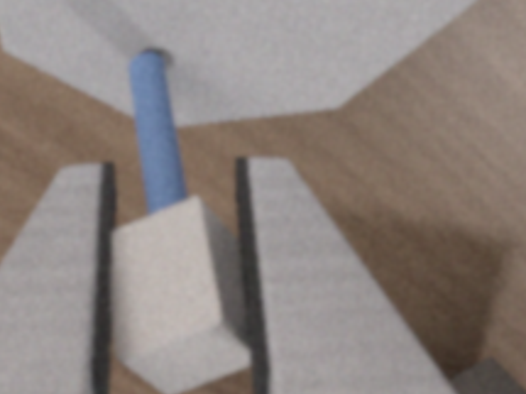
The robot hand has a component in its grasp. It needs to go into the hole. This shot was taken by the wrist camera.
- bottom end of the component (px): (145, 62)
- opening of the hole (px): (154, 60)
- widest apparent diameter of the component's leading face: 30 px
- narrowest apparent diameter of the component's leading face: 19 px
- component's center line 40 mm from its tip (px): (185, 312)
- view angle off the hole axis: 47°
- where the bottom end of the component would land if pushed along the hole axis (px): (145, 55)
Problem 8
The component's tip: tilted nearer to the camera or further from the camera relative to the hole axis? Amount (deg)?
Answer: nearer, 4°
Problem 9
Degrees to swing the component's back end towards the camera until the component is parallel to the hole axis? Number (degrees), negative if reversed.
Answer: 4
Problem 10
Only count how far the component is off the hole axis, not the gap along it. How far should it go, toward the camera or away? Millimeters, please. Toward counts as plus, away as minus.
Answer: -1.5 mm
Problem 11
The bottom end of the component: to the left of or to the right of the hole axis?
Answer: left
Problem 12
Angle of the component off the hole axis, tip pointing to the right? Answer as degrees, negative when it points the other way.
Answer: -4
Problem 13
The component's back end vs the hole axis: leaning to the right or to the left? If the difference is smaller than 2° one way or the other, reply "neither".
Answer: right
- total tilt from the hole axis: 5°
